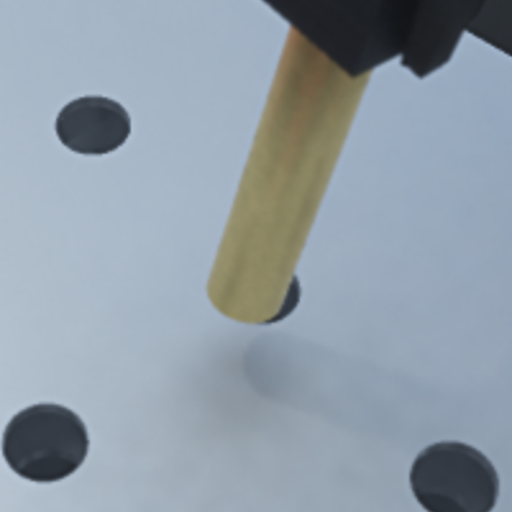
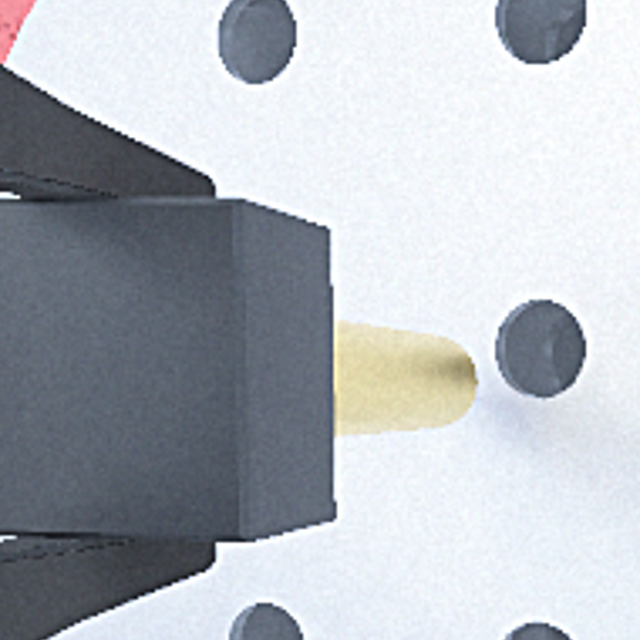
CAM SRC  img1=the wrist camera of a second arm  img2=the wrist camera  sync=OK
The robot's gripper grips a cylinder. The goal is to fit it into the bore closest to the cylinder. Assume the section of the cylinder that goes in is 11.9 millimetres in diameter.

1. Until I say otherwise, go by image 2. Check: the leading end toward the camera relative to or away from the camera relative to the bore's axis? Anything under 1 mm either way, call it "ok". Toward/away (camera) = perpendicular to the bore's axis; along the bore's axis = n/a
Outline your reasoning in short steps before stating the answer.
Image 2: leading end at [435, 381], bore at [539, 349]
Image 1: leading end at [241, 299], bore at [259, 289]
Let g be the gap along the axis, d the offset away from image 2's camera, and s the offset downward in image 2
s ≈ 5.2 mm
In image 2 it looks 12.7 mm out along the axis: 0.42 g + 0.91 d - 0.03 s = 12.7
In image 1 it looks -2.0 mm out along the axis: 0.54 g - 0.6 d - 0.6 s = -2.0
Solving: g = 11.7 mm, d = 8.7 mm
Final answer: away

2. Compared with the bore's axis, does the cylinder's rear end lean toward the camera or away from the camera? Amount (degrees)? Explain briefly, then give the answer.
If it were straight, the cylinder would be seen about 29° from end-on
It's seen about 18° from end-on
Its rear end leans 29 - 18 = 11° toward the camera, so its leading end points away from the camera
Final answer: toward, 11 degrees

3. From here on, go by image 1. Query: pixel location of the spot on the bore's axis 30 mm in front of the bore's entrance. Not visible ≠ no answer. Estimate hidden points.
[274, 179]

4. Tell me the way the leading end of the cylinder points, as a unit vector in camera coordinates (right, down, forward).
[-0.16, 0.65, 0.74]

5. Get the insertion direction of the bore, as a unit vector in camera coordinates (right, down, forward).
[0.00, 0.56, 0.83]

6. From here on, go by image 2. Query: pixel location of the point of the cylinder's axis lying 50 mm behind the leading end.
[256, 376]

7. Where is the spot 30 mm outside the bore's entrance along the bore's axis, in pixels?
[425, 336]

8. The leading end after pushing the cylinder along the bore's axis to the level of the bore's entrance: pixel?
[479, 383]

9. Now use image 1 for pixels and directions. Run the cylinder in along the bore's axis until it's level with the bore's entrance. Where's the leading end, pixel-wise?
[237, 338]
